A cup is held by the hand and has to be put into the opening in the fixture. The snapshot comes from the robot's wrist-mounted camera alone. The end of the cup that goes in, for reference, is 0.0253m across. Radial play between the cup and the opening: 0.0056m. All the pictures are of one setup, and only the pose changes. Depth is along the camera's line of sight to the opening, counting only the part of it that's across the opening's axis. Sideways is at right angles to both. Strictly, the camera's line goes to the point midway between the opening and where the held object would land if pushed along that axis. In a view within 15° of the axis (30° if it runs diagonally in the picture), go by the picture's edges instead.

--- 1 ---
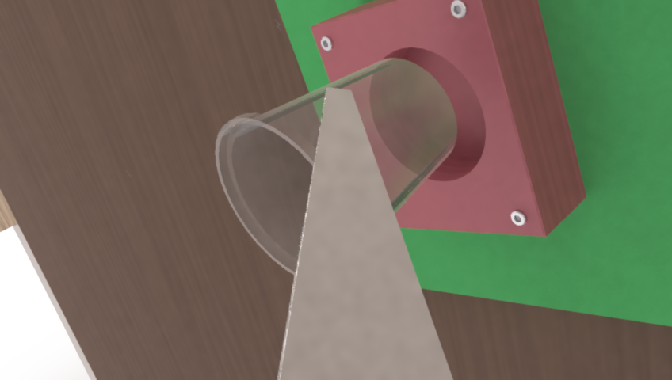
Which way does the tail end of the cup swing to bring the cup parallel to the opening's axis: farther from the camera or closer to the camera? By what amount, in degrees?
closer, 2°
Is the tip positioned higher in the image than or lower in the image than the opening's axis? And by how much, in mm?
higher, 2.7 mm
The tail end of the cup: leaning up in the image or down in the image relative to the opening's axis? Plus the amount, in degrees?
down, 3°
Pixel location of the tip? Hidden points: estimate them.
(407, 113)
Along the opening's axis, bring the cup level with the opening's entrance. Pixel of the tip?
(464, 79)

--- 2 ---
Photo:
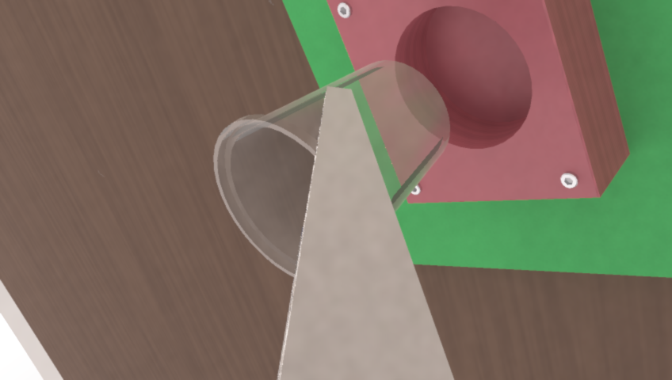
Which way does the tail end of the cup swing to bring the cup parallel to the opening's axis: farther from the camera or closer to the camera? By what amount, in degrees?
0°
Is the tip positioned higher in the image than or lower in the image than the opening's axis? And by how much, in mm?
higher, 2.7 mm
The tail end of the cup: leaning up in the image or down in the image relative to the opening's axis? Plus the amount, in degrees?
0°
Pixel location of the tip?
(398, 115)
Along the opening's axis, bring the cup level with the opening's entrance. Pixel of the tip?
(451, 73)

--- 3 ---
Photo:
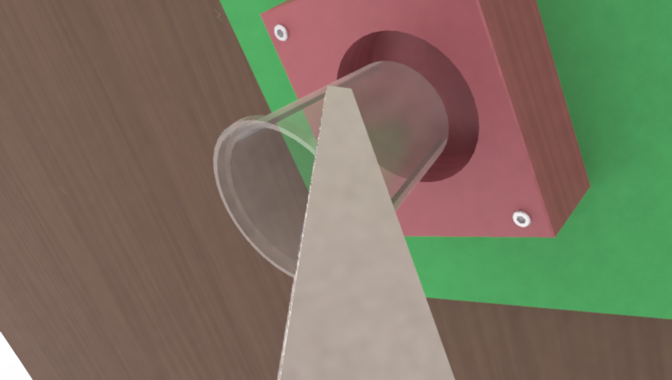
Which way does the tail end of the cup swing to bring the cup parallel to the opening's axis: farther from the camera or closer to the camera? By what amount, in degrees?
0°
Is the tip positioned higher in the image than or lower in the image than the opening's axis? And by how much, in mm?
0.0 mm
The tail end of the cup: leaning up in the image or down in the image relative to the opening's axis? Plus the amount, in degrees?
0°
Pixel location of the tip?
(397, 115)
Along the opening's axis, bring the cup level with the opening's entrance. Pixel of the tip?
(403, 110)

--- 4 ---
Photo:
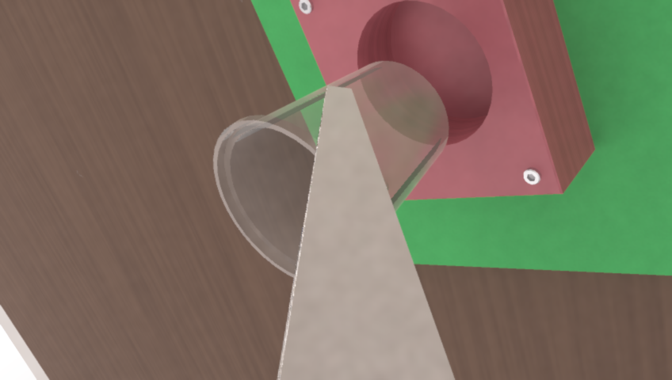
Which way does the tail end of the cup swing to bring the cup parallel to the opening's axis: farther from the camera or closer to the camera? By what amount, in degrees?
0°
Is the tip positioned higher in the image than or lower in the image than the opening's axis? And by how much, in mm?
lower, 3.5 mm
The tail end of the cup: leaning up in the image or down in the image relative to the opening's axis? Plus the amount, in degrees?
0°
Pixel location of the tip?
(397, 115)
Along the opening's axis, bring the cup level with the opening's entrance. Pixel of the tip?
(435, 84)

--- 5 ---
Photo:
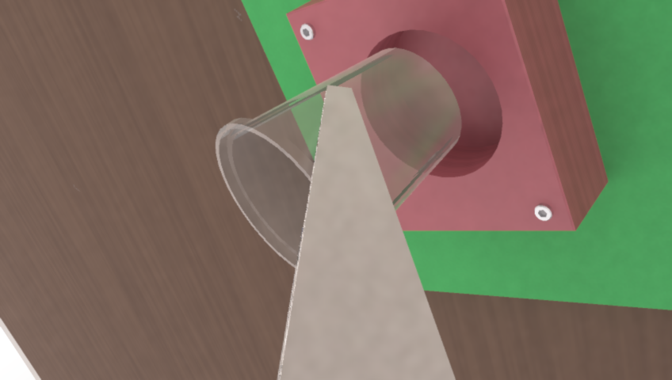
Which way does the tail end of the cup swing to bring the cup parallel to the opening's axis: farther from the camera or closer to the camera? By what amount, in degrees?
closer, 11°
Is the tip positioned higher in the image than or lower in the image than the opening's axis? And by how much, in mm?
higher, 2.9 mm
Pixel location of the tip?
(412, 102)
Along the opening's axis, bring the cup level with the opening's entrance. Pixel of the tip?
(435, 84)

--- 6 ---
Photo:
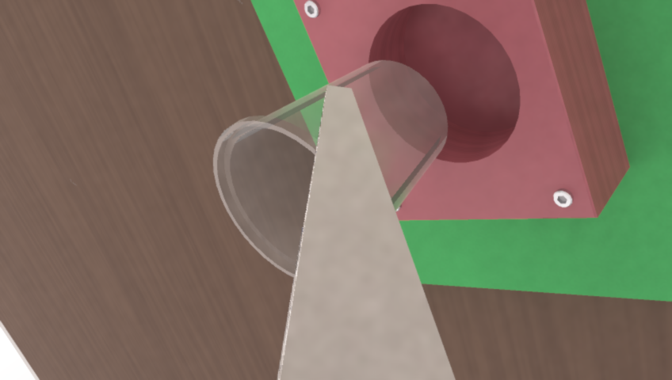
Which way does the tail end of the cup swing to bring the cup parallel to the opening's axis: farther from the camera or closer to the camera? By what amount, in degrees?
0°
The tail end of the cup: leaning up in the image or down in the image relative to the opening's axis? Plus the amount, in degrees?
down, 1°
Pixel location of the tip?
(396, 114)
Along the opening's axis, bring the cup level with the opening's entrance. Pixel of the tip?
(411, 102)

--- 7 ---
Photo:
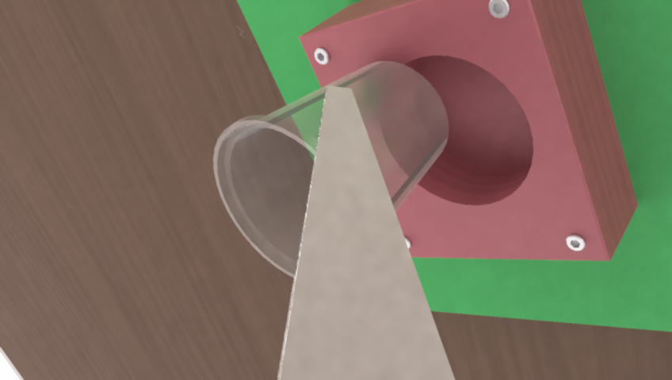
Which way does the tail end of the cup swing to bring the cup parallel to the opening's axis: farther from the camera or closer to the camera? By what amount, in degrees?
closer, 1°
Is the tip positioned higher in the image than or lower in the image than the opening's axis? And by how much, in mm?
higher, 11.2 mm
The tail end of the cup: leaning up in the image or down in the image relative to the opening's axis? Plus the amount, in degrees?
up, 2°
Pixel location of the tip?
(397, 115)
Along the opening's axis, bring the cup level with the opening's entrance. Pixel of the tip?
(405, 107)

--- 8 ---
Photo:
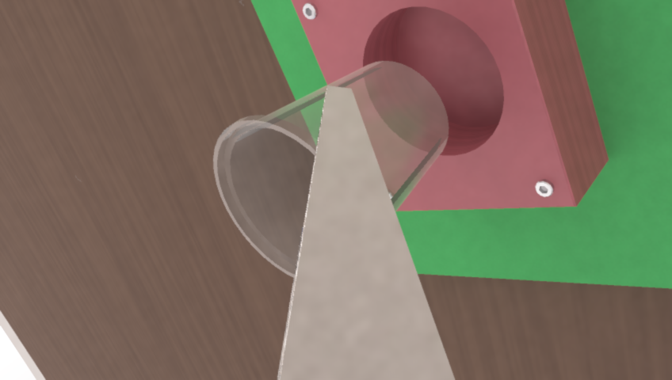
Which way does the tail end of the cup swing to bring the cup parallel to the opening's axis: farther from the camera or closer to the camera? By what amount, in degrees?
0°
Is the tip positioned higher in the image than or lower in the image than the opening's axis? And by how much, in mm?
lower, 0.7 mm
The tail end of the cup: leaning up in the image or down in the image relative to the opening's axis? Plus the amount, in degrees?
0°
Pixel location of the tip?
(397, 115)
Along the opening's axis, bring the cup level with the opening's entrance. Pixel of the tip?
(426, 91)
